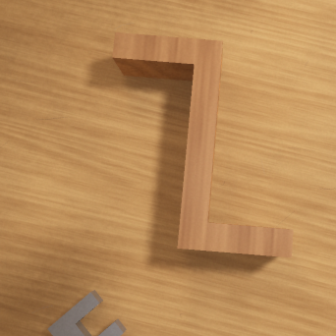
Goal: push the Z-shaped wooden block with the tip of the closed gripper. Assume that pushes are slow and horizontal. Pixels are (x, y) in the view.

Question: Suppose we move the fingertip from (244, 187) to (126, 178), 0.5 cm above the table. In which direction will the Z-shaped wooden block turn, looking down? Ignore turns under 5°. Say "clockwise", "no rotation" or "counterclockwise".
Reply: clockwise
